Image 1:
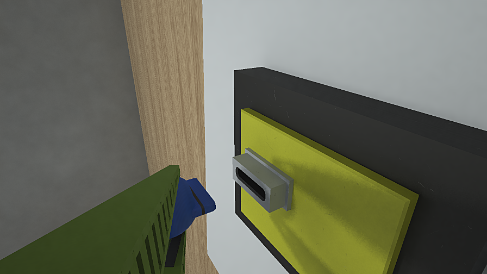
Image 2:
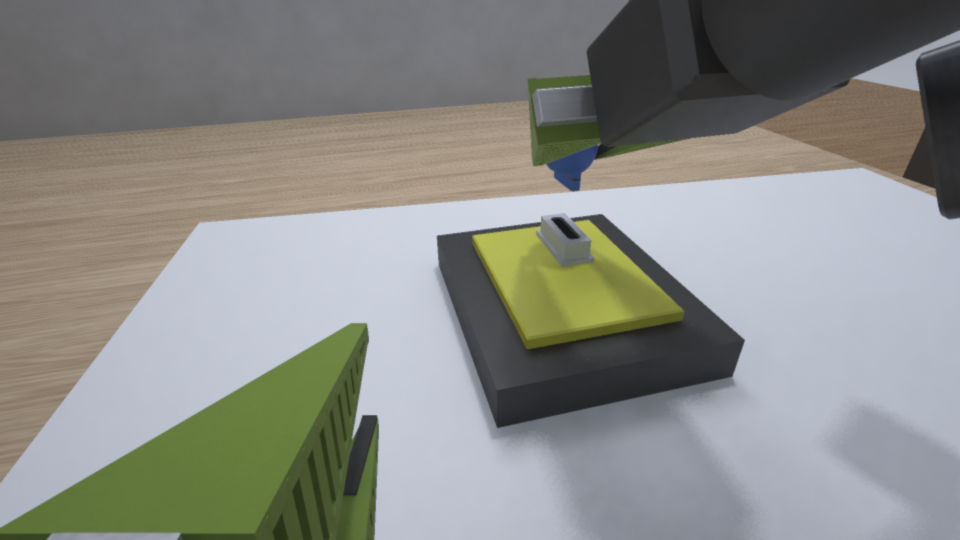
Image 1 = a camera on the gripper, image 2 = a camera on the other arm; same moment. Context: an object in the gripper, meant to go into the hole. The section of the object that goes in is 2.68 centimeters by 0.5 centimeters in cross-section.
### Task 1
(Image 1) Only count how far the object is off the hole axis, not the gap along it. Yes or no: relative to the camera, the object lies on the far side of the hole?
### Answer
Yes

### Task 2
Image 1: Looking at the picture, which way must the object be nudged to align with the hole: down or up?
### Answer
Down

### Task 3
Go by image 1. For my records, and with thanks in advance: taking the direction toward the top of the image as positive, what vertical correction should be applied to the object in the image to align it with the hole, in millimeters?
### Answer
-3.1 mm
